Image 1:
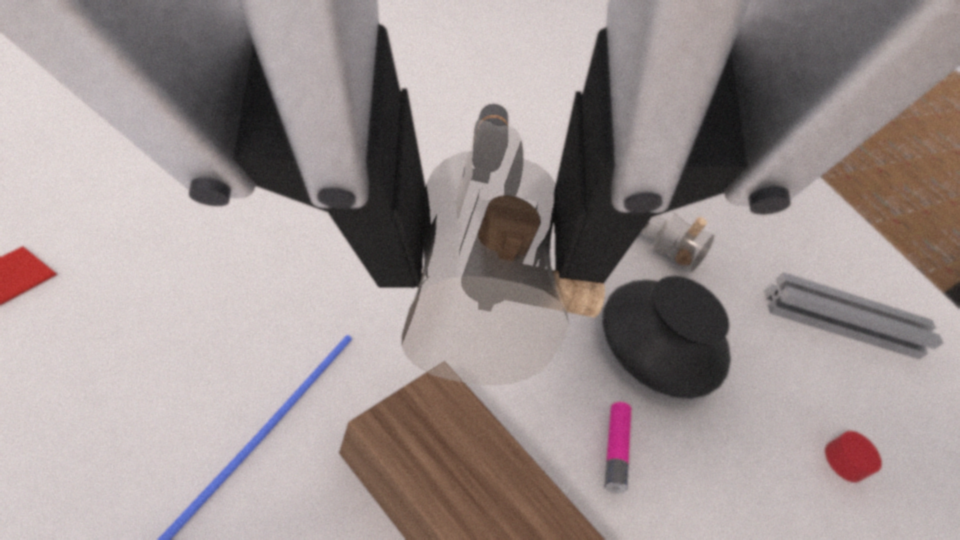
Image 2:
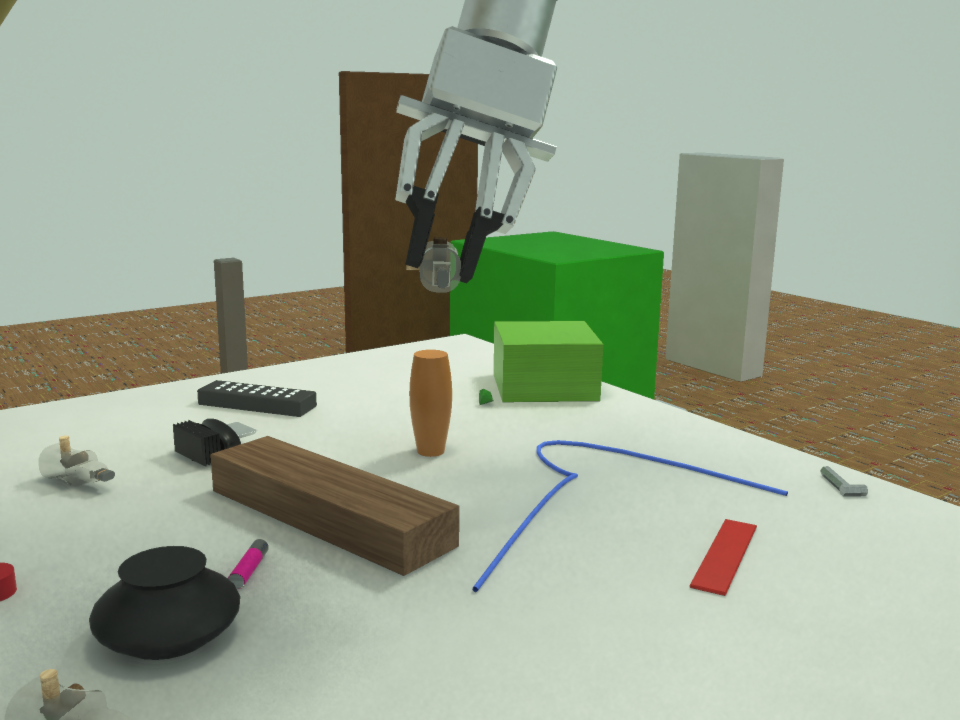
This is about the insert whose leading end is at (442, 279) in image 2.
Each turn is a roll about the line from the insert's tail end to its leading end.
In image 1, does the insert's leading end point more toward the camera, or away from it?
away

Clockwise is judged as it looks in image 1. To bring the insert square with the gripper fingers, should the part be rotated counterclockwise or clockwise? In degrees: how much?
counterclockwise, 15 degrees

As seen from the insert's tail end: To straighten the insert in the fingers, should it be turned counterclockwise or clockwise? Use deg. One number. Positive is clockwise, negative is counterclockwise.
-15
